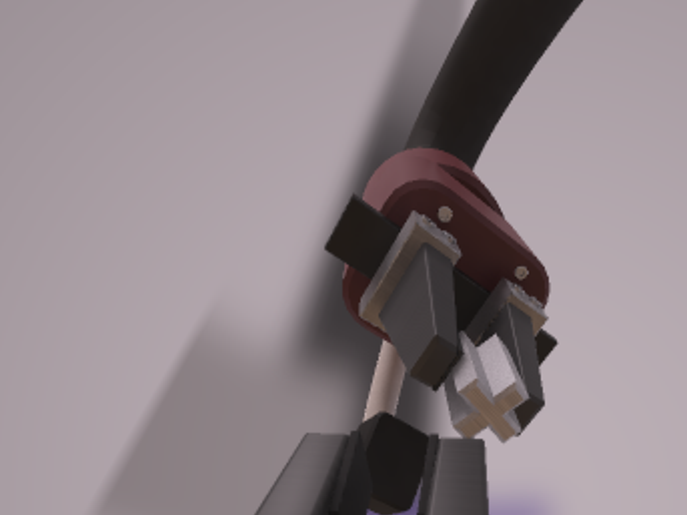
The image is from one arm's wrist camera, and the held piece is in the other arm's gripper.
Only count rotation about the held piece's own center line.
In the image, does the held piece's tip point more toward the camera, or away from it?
Toward

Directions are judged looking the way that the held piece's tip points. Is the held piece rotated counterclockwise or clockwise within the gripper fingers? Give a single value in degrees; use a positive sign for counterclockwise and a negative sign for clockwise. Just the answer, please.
18

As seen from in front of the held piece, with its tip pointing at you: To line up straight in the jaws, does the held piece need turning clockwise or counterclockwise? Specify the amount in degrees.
18 degrees counterclockwise

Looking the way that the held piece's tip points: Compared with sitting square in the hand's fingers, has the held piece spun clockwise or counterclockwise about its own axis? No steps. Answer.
Counterclockwise

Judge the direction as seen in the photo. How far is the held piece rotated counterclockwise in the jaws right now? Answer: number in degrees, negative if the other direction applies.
-18
